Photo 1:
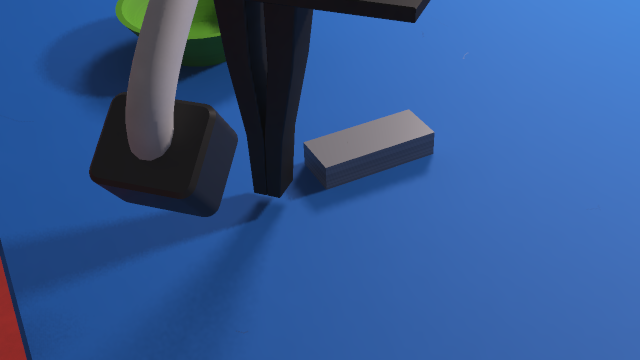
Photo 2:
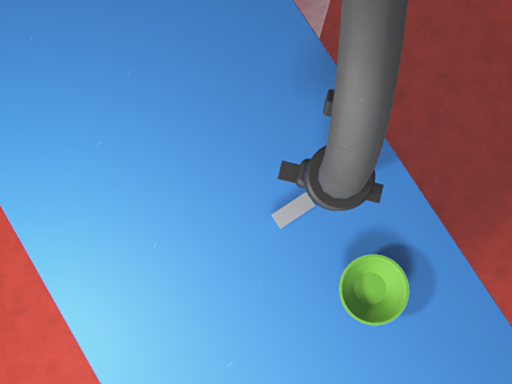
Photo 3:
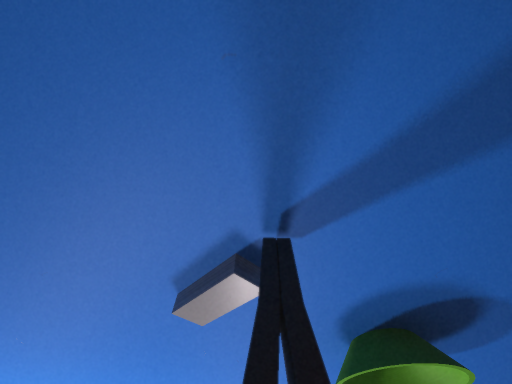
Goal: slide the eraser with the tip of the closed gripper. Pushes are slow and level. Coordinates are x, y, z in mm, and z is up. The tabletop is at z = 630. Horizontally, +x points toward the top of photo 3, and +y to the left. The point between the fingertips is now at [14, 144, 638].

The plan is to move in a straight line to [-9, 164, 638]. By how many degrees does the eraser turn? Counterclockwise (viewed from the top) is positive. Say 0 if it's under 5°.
0

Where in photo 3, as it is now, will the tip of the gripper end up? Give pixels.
[237, 274]

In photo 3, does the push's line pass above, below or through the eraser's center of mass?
Through it

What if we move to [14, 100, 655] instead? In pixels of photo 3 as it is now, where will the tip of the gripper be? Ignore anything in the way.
[382, 281]

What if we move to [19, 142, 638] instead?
[279, 240]

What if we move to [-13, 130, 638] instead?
[298, 280]
